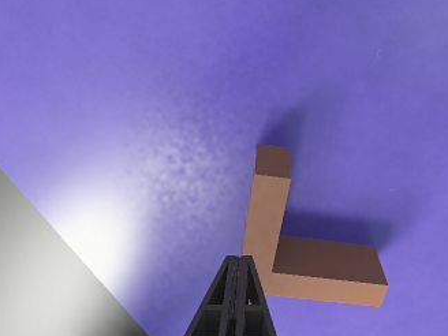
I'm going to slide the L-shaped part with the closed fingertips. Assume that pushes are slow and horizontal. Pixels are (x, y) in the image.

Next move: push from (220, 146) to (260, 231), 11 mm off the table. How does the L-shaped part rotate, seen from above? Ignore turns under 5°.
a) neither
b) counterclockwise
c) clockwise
a
